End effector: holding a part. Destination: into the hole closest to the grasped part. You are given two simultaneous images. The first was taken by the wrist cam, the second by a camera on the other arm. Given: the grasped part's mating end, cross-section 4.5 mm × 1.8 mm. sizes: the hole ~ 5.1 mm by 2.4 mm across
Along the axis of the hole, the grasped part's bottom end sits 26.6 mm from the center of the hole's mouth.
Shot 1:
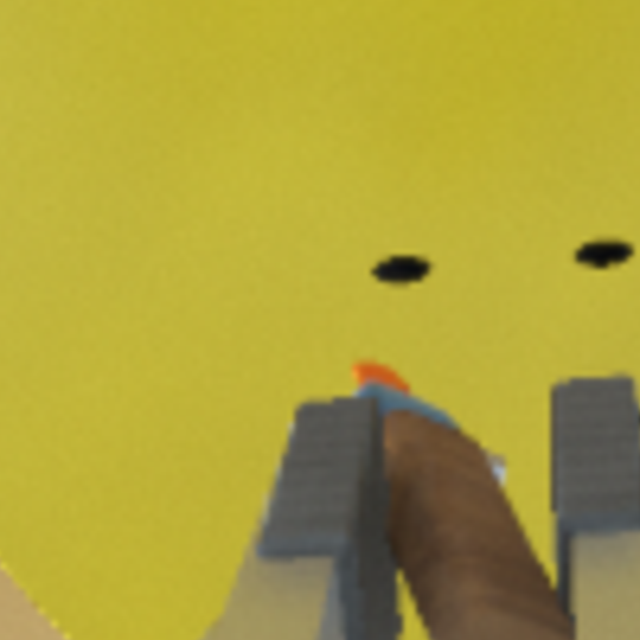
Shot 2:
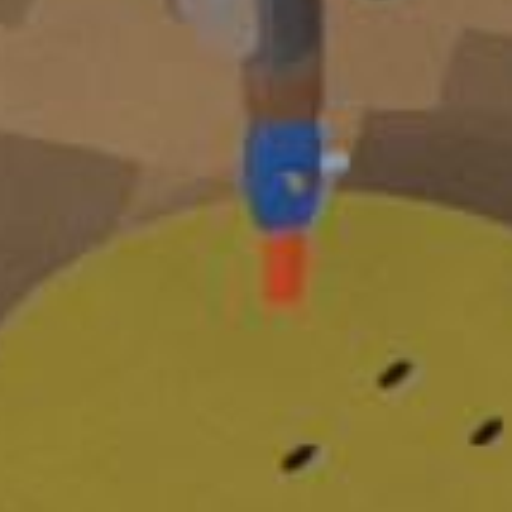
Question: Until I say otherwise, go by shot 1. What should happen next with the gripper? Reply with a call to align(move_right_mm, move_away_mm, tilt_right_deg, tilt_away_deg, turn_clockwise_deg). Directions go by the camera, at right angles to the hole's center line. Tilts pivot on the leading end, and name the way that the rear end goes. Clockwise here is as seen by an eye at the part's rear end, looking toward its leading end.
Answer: align(0.1, 0.2, -9, 8, -30)
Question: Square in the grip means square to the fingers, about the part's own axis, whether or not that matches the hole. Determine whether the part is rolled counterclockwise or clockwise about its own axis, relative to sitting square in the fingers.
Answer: Clockwise
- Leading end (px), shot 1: (379, 376)
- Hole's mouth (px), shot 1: (402, 270)
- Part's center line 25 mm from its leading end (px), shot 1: (424, 471)
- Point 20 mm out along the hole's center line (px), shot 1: (387, 349)
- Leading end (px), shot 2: (282, 298)
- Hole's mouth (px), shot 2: (298, 457)
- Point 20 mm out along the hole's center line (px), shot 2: (288, 340)
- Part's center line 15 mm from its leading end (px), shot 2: (282, 179)
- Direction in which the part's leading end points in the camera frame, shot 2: [-0.07, 0.74, 0.67]
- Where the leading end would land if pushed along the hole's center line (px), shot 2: (297, 457)
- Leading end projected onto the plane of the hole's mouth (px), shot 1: (401, 268)
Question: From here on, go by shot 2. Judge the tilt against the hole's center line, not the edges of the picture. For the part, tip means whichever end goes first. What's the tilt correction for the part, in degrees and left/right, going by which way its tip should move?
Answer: 4° right
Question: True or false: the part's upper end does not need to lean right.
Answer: true
